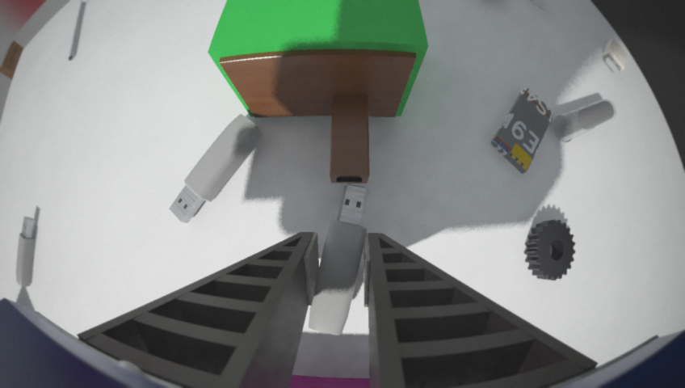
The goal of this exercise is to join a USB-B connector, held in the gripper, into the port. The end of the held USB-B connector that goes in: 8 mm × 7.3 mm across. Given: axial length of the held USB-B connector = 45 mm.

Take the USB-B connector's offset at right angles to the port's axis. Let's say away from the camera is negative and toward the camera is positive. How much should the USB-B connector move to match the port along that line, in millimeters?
+2 mm
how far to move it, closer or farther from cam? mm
closer, 2 mm
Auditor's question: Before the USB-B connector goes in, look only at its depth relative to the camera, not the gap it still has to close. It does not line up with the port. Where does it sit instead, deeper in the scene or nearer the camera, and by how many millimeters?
Deeper in the scene, 2 mm
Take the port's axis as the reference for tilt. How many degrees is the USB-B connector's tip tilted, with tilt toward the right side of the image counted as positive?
11.4°
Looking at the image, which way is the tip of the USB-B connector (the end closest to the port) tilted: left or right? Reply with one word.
right
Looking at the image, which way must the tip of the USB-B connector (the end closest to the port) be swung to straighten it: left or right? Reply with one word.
left
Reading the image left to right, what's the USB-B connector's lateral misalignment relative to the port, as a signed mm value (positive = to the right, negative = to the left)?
+2 mm
